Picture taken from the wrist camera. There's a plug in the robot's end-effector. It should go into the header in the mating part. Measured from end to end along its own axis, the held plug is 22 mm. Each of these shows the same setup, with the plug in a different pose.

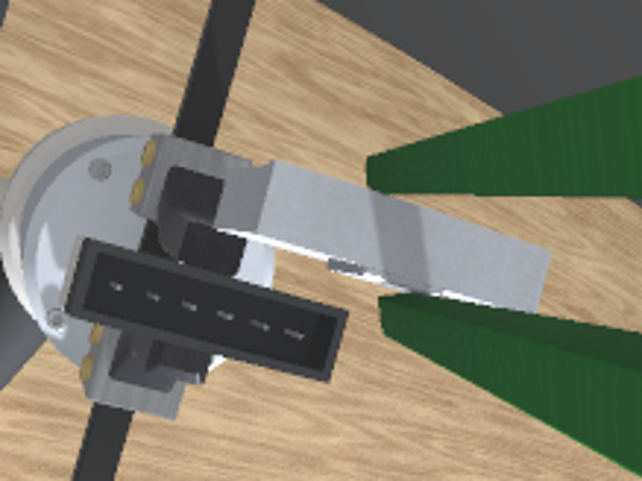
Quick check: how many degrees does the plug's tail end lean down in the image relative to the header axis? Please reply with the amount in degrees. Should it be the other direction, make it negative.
0.2
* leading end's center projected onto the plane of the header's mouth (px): (316,233)
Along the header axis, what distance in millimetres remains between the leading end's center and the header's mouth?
Hard to tell when looking along the axis: about 2 to 18 mm. A side view would settle it.

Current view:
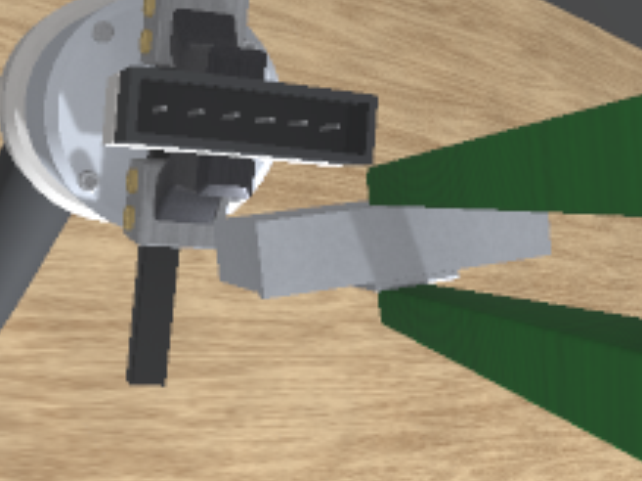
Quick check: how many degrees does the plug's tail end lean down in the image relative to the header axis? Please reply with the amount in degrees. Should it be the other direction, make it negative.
-1.9
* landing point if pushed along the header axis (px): (291,223)
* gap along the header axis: 21.7 mm

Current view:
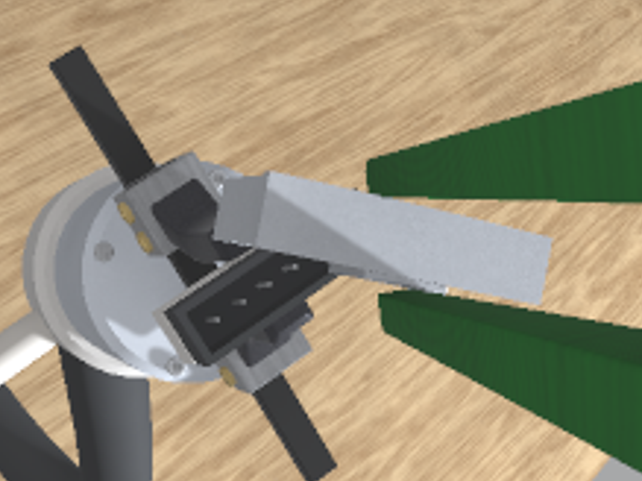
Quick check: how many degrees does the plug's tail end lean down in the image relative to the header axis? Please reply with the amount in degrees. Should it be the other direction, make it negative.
7.5
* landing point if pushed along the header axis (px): (262,255)
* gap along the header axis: 40.8 mm

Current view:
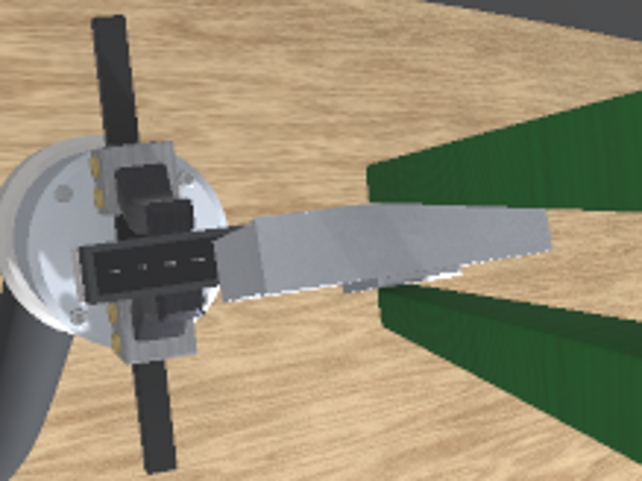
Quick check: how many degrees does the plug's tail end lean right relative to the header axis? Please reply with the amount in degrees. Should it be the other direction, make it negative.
-0.3
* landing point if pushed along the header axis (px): (221,258)
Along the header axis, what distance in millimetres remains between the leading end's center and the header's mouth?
Hard to tell when looking along the axis: about 52 to 73 mm. A side view would settle it.

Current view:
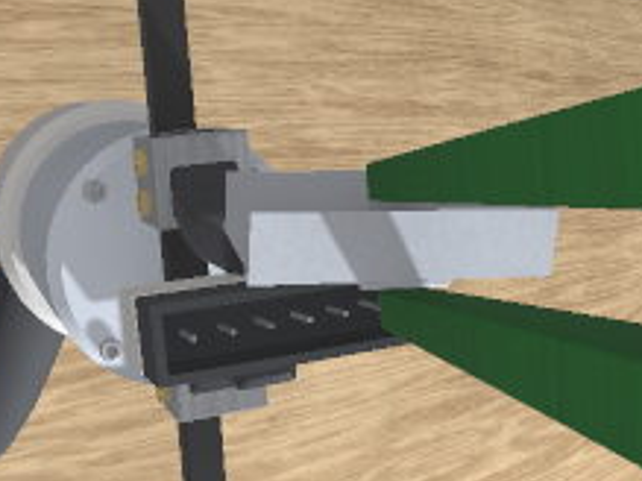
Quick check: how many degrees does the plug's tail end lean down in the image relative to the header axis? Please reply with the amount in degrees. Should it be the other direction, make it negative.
15.6
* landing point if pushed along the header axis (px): (345,198)
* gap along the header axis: 4.9 mm

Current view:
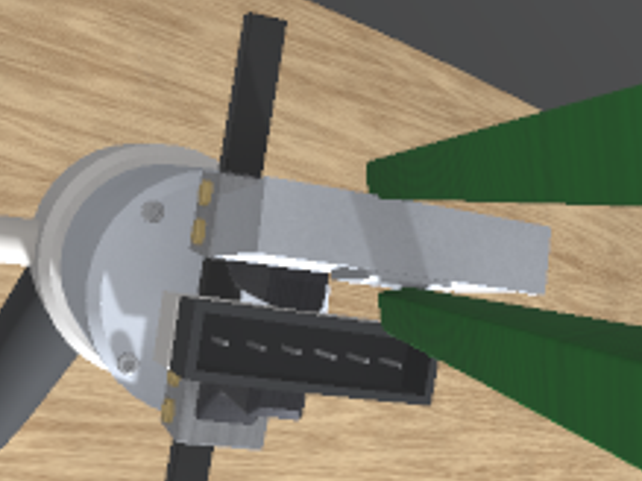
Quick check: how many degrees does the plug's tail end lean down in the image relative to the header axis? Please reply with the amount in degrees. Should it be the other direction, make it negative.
-3.5
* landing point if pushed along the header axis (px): (314,243)
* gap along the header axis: 11.7 mm

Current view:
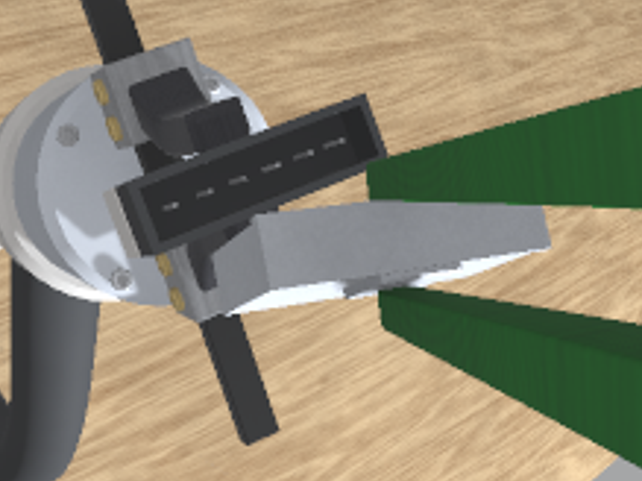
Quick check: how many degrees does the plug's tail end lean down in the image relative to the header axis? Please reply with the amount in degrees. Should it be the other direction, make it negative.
-11.1
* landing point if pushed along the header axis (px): (306,266)
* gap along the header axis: 15.2 mm

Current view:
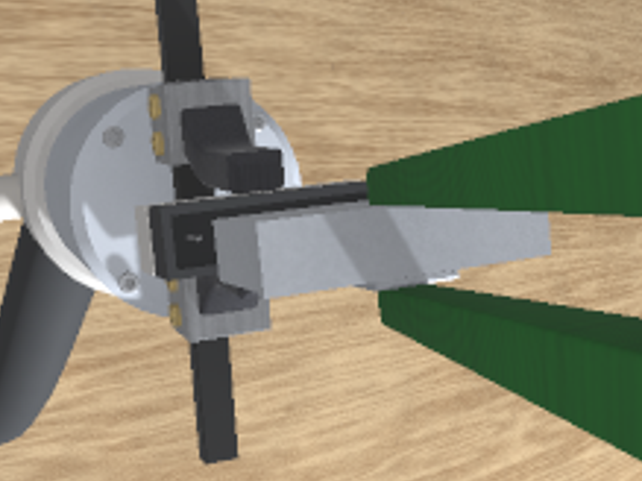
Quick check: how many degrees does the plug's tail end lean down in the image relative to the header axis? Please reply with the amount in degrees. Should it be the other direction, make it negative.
0.0
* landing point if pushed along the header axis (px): (287,227)
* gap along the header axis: 24.2 mm
